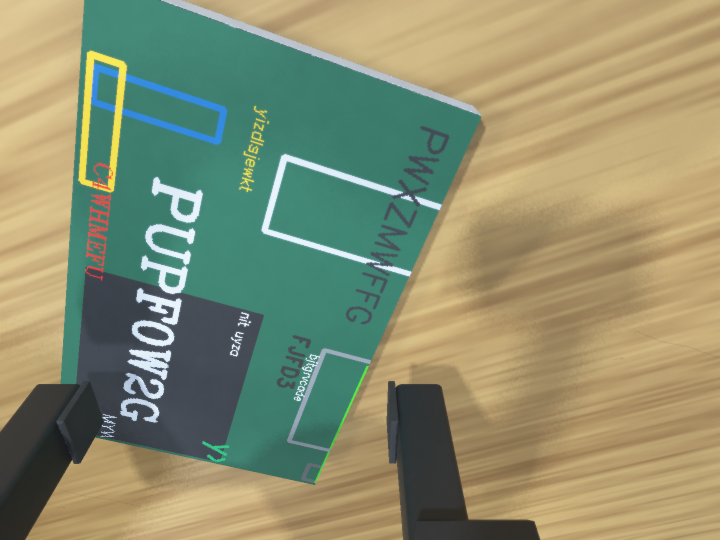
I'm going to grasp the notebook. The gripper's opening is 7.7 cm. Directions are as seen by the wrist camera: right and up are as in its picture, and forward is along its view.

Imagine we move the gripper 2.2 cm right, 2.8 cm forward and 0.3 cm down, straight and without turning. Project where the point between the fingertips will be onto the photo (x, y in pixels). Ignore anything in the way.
(330, 386)

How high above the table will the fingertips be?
0.4 cm

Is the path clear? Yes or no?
No

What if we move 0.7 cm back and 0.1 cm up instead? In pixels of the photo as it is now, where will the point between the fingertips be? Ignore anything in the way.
(237, 405)

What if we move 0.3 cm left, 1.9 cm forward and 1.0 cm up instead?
(249, 352)

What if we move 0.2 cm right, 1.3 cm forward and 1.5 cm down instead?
(261, 440)

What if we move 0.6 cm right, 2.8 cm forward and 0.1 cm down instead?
(281, 382)

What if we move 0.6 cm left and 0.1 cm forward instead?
(221, 400)

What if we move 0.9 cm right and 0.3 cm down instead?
(278, 414)
